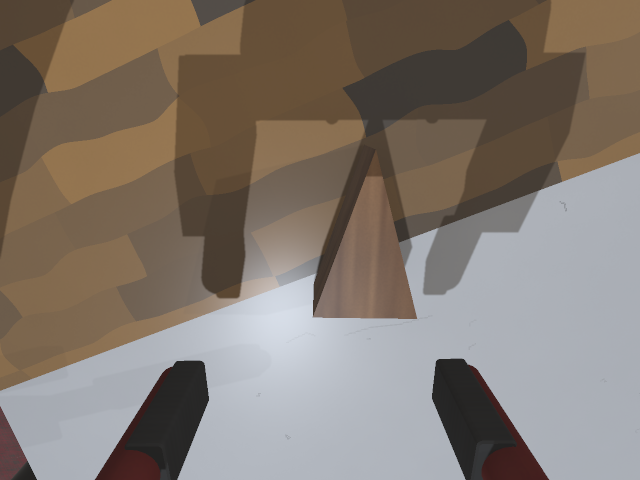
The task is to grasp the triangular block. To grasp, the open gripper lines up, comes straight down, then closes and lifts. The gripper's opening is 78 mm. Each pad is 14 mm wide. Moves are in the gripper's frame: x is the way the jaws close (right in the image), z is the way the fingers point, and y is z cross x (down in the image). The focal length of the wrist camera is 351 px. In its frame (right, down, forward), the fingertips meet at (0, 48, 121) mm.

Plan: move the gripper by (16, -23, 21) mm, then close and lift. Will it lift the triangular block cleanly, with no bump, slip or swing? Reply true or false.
true
